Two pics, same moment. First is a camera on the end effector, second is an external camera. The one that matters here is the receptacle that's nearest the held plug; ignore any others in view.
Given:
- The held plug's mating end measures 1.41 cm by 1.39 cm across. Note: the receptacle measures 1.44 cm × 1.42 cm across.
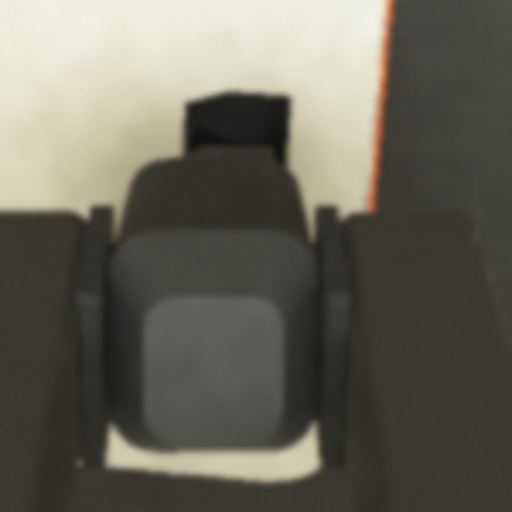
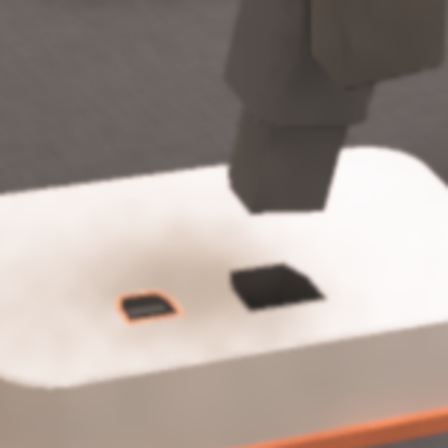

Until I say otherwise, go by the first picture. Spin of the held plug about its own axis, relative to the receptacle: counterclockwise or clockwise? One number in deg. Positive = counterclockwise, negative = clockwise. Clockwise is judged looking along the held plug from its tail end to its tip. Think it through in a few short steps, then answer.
Across its tip, its midline runs from (156, 203) to (272, 203)
Matched to the receptacle, that would run from (157, 200) to (271, 206)
So it's rolled about 3° counterclockwise
=> 3
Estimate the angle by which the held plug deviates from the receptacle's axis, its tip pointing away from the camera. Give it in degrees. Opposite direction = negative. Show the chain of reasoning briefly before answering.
If it were straight, the held plug would be seen about 26° from end-on
It's seen about 16° from end-on
Its tail end leans 26 - 16 = 10° closer to the camera, so its tip points farther from the camera
=> 10
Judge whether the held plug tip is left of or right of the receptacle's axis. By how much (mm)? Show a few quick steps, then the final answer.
Tip at (214, 203), receptacle at (235, 141)
Gap along the axis ≈ 17.3 mm
Pushed straight in, it lands at (226, 148)
Its miss has a component of 7.4 px left
Scale that way ≈ 7.51 px/mm
Offset = 7.4 / 7.51 = 1.0 mm
=> 1.0 mm left
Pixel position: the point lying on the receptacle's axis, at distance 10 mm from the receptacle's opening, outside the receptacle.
(229, 172)
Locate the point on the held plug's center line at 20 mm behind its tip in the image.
(214, 257)
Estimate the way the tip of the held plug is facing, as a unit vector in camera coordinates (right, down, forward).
[-0.02, -0.13, 0.99]
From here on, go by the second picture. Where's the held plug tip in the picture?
(269, 192)
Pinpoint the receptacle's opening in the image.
(273, 285)
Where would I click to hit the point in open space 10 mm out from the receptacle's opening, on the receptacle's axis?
(275, 233)
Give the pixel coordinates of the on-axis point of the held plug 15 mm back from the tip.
(290, 112)
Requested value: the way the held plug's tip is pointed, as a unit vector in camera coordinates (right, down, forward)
[-0.26, 0.80, 0.54]
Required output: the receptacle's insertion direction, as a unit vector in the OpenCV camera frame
[-0.09, 0.83, 0.55]
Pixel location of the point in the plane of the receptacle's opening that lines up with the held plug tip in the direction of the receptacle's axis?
(264, 283)
